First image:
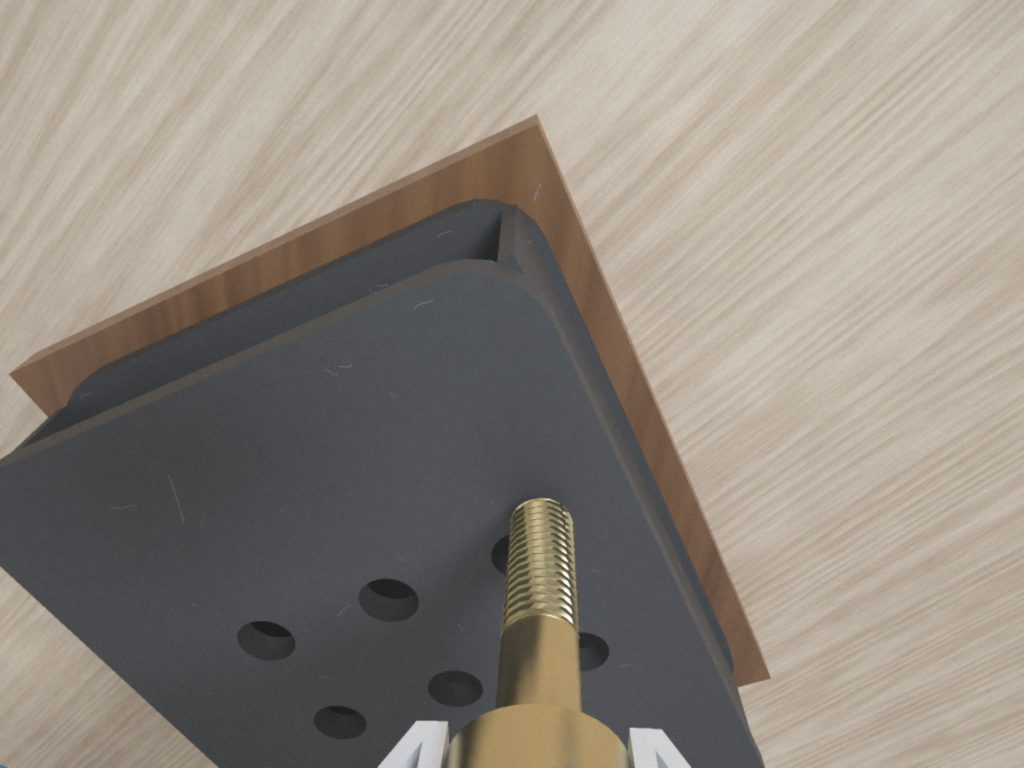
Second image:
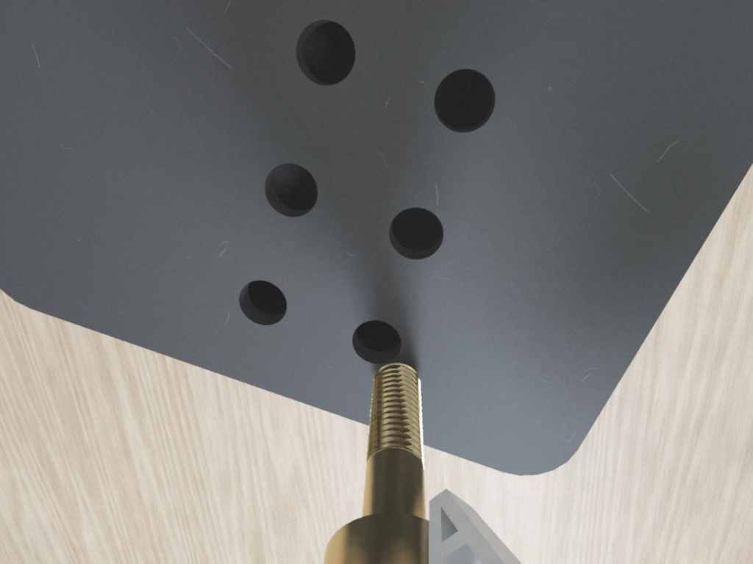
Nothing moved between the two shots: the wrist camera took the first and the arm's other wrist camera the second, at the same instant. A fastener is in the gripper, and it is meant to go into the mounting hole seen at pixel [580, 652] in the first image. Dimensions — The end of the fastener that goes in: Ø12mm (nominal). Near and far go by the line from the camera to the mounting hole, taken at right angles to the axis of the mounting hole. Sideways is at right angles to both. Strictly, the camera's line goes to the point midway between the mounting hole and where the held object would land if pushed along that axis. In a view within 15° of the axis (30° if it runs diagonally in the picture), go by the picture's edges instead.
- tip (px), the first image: (541, 522)
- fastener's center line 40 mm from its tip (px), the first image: (538, 695)
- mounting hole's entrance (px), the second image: (262, 303)
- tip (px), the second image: (396, 380)
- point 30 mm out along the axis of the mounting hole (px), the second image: (213, 365)
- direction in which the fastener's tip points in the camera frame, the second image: [0.04, -0.42, 0.91]
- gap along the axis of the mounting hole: 2.0 mm
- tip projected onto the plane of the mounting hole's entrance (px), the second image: (397, 376)
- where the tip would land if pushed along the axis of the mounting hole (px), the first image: (541, 515)

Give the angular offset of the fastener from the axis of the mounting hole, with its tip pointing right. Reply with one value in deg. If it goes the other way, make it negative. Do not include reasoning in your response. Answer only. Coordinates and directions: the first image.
1.3

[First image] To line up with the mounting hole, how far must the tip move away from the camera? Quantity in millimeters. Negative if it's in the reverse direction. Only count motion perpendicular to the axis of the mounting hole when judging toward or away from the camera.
38.6

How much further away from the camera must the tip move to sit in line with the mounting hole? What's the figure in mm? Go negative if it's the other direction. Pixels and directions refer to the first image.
38.6

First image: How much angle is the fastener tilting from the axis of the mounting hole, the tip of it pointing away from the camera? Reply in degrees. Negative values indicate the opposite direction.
5.4

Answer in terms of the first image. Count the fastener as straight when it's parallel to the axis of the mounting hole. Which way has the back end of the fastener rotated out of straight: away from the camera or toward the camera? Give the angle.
Toward the camera, 5.4°
